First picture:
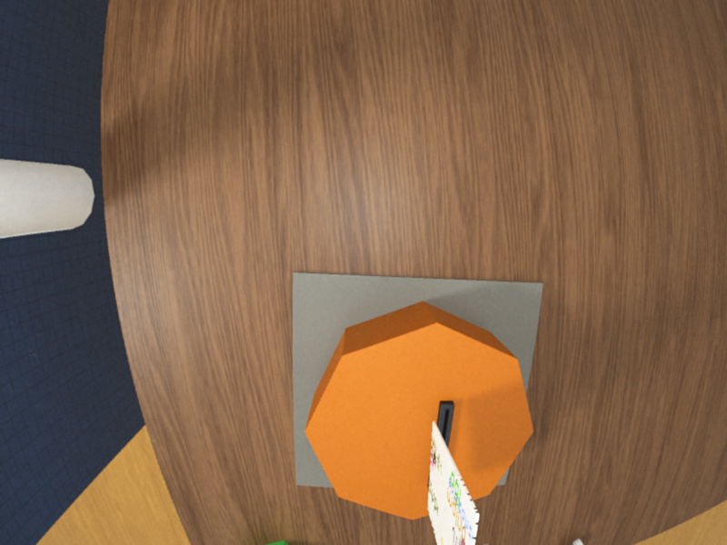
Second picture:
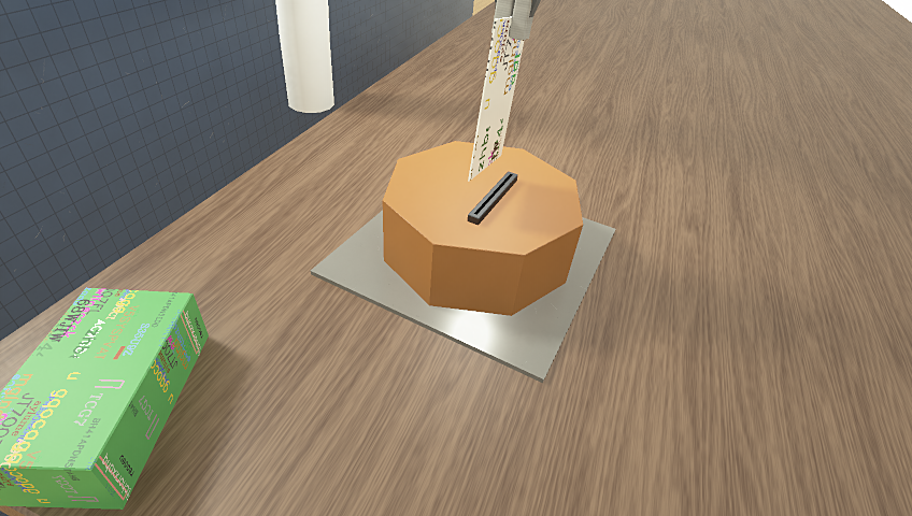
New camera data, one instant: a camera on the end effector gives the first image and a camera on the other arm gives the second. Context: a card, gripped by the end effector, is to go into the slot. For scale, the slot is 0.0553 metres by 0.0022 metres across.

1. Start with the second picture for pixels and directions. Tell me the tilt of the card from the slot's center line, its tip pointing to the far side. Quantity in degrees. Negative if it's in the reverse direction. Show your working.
Tip at (485, 167)
50 mm back along its center line: (500, 85)
If it were straight, that would be at (496, 88)
The difference has a component of 5.0 px to the far side
At about 0.68 px/mm, that's 5.0 / 0.68 = 7.4 mm
Its back end leans asin(7.4 / 50) = 9° that way, so its tip points to the near side
Final answer: -9

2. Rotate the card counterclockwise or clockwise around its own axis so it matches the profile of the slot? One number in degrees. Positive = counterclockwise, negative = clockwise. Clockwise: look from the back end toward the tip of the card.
-3

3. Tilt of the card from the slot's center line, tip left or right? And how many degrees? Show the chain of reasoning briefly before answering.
Tip at (485, 167)
50 mm back along its center line: (500, 85)
If it were straight, that would be at (496, 88)
The difference has a component of 4.1 px right
At about 1.79 px/mm, that's 4.1 / 1.79 = 2.3 mm
Its back end leans asin(2.3 / 50) = 3° that way, so its tip points left
Final answer: Left, 3 deg

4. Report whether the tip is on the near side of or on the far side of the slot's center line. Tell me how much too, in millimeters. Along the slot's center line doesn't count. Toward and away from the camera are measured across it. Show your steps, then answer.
The second picture: tip at (485, 167), slot at (494, 193)
The first picture: tip at (431, 467), slot at (441, 451)
Let g be the gap along the axis, d the offset away from the second picture's camera, and s the offset to the right in the second picture
s ≈ -7.7 mm
In the second picture it looks 14.7 mm out along the axis: 0.84 g + 0.54 d + 0.01 s = 14.7
In the first picture it looks 6.6 mm out along the axis: 0.59 g - 0.81 d + 0.01 s = 6.6
Solving: g = 15.6 mm, d = 3.1 mm
Final answer: Far side, 3.1 mm
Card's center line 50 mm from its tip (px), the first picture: (449, 519)
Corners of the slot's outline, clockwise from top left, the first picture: (445, 409), (449, 409), (437, 487), (433, 487)
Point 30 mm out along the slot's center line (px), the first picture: (451, 483)
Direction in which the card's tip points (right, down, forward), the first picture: [0.00, 0.00, 1.00]
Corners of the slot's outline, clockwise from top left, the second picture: (510, 173), (513, 174), (477, 214), (473, 213)
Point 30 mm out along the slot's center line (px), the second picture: (501, 150)
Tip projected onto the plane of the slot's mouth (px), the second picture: (482, 188)
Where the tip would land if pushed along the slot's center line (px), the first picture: (427, 451)

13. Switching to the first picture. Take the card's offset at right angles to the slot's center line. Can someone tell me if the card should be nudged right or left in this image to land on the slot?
It should be nudged right.

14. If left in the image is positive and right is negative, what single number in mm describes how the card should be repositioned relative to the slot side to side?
-7.8 mm
